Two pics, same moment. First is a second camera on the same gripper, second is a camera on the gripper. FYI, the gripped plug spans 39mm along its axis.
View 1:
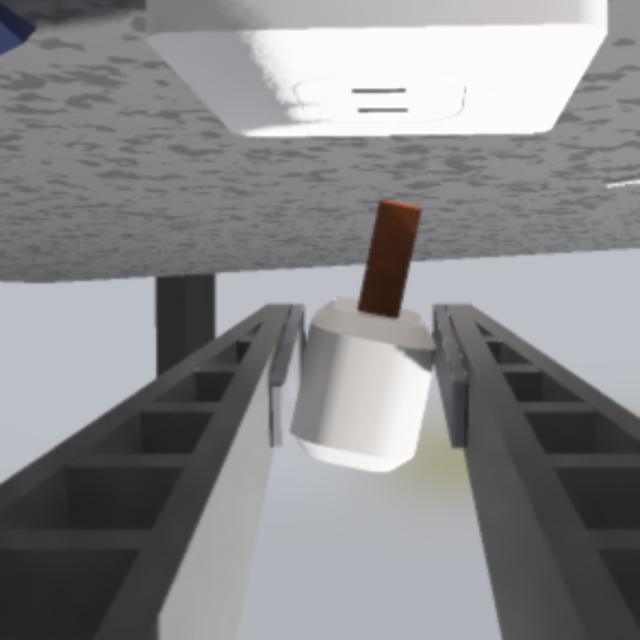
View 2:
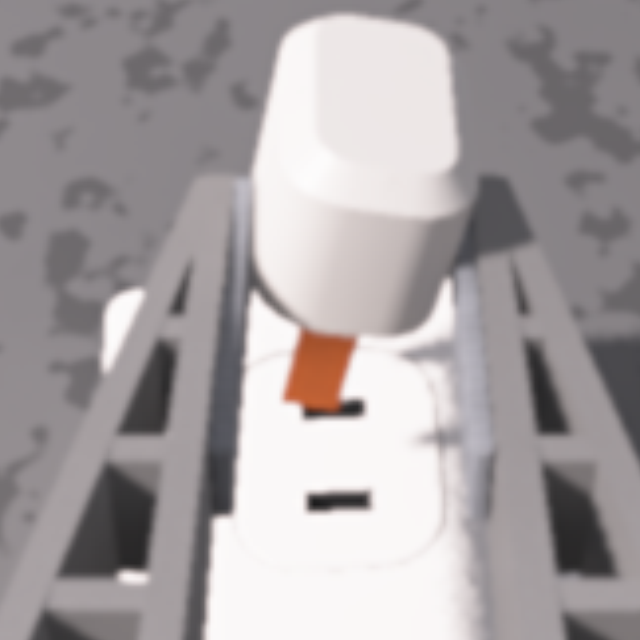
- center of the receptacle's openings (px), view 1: (380, 101)
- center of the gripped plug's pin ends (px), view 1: (400, 202)
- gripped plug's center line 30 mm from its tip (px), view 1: (360, 392)
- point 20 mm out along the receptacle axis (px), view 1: (381, 235)
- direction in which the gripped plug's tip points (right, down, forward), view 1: [0.20, -0.97, -0.14]
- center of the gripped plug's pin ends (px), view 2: (308, 361)
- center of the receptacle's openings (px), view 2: (336, 454)
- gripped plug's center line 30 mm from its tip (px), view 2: (364, 159)
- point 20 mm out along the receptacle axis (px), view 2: (334, 357)
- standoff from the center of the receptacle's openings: 14.6 mm
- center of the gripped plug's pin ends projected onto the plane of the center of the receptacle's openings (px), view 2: (311, 431)
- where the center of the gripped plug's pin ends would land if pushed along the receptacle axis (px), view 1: (400, 105)
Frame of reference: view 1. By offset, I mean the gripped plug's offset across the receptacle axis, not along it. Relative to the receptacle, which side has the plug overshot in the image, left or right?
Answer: Right
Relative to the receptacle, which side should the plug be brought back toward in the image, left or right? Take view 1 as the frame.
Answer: Left
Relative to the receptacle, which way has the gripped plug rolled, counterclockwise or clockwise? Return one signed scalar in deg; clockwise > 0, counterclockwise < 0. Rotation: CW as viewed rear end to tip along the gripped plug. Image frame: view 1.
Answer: 3
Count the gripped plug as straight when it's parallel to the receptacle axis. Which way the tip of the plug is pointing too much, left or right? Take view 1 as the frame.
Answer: It points too much to the right.
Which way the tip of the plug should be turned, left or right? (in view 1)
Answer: It should be turned to the left.
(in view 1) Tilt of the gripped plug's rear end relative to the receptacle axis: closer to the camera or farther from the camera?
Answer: farther
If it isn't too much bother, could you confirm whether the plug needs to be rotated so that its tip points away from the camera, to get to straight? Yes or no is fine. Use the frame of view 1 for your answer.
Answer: Yes
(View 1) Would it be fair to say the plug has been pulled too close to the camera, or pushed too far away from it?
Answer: pushed
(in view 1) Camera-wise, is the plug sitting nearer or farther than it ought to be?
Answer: farther
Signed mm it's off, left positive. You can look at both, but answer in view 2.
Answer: 2.8 mm
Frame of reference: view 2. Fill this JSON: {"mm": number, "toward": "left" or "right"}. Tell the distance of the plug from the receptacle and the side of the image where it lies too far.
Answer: {"mm": 2.8, "toward": "left"}
